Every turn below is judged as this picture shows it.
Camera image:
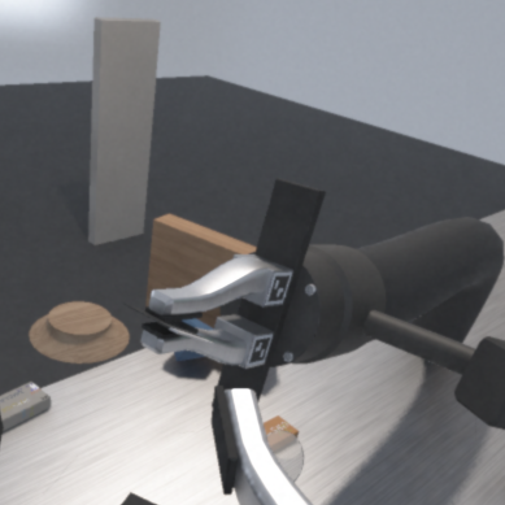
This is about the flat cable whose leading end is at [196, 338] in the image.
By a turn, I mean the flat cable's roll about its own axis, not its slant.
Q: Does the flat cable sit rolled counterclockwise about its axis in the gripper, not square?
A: No
